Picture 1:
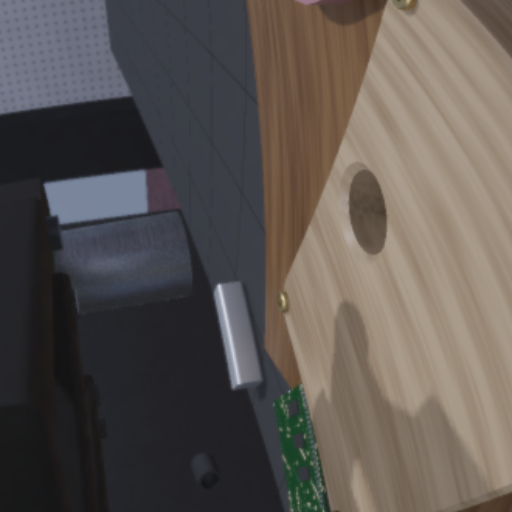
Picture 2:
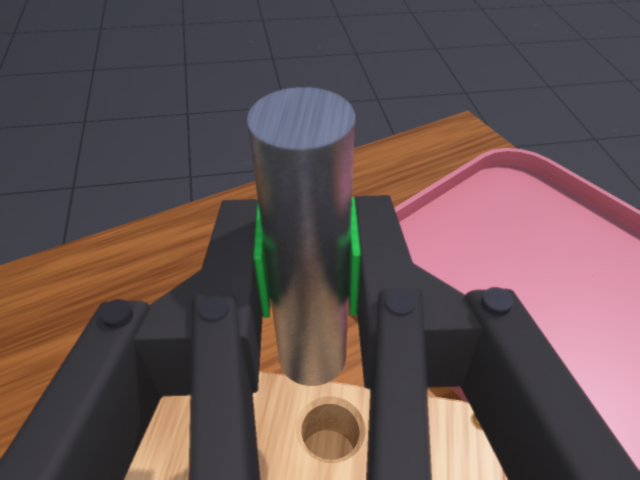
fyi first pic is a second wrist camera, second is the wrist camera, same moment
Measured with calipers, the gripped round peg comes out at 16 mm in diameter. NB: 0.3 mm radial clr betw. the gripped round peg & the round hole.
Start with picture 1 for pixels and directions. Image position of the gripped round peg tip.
(183, 253)
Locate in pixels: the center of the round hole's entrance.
(361, 213)
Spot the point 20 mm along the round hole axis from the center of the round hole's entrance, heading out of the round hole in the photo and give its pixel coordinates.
(268, 225)
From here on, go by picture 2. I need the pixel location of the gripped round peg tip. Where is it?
(312, 355)
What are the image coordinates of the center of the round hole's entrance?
(330, 428)
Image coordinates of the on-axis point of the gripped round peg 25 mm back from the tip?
(309, 289)
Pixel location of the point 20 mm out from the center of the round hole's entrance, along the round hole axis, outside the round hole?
(334, 393)
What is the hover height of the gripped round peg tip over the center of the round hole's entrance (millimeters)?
36.0 mm
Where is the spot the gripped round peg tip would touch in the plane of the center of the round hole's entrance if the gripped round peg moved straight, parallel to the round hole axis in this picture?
(309, 423)
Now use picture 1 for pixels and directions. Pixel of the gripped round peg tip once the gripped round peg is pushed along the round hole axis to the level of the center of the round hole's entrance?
(351, 230)
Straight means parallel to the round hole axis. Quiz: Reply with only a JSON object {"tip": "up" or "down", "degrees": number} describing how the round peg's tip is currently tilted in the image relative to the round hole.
{"tip": "up", "degrees": 2}
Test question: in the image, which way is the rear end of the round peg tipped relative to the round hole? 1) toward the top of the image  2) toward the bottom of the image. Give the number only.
2
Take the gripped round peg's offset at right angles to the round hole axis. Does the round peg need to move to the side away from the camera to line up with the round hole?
No
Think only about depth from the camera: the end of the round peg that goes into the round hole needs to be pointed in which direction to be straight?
Away from the camera
